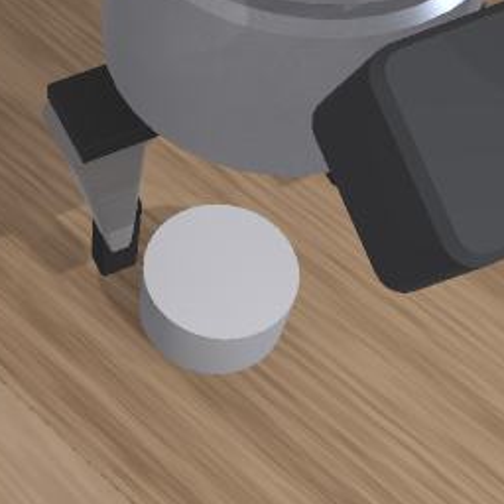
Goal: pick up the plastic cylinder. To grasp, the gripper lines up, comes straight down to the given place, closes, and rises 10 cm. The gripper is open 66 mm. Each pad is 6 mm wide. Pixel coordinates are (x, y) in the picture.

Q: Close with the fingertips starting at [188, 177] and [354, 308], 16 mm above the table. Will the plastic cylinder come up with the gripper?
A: No
